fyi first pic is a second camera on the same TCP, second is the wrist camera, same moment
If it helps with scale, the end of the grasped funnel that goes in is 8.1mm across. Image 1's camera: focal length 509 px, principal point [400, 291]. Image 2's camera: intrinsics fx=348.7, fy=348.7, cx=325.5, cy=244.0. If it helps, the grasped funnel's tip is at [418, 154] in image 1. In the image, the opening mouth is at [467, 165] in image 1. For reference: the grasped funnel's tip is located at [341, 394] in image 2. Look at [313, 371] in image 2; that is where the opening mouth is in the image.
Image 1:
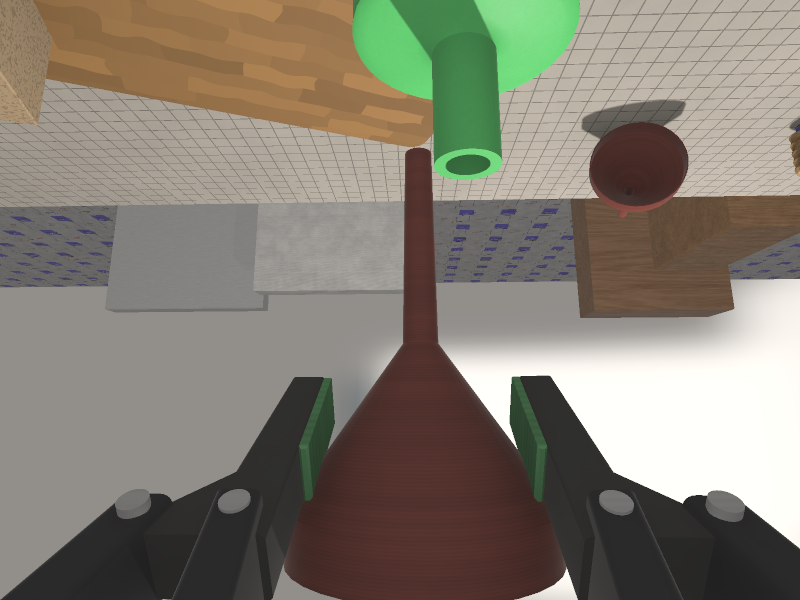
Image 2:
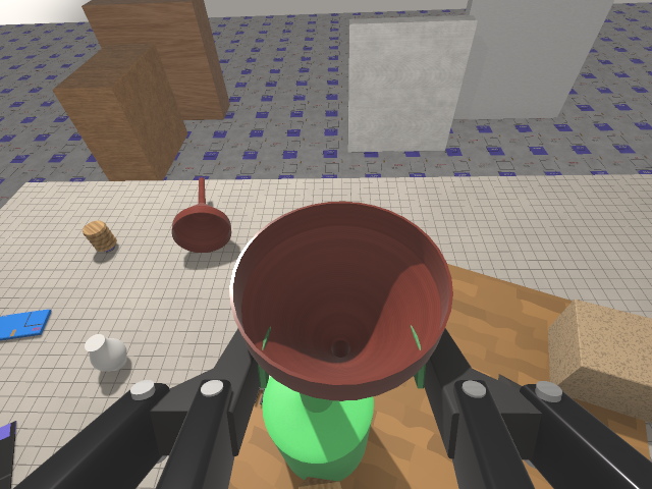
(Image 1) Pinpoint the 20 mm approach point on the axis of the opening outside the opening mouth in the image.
[470, 236]

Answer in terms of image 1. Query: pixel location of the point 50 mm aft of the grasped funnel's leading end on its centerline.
[420, 356]

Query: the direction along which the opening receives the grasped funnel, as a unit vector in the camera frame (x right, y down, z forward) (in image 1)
[0.00, -0.98, 0.22]

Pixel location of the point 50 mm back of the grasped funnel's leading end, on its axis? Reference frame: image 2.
[340, 345]

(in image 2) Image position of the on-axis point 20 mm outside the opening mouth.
[310, 353]

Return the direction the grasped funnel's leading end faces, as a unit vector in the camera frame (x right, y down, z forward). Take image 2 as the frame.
[0.04, 0.66, 0.75]

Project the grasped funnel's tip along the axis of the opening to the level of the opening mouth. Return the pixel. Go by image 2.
[341, 395]

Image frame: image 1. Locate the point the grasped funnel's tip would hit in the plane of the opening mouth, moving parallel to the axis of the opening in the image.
[418, 145]

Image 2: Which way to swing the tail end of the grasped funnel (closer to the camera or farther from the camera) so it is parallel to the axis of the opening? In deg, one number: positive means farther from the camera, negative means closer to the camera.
0

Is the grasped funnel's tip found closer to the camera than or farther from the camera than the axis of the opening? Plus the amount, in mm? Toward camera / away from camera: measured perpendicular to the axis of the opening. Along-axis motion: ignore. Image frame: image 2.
closer, 13 mm

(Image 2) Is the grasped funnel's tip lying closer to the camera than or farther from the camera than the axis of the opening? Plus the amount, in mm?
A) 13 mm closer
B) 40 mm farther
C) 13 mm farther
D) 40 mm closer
A

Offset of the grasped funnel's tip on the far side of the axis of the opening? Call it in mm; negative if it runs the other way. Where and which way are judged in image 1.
-12

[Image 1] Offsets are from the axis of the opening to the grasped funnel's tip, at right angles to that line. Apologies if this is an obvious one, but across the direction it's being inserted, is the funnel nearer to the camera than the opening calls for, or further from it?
nearer
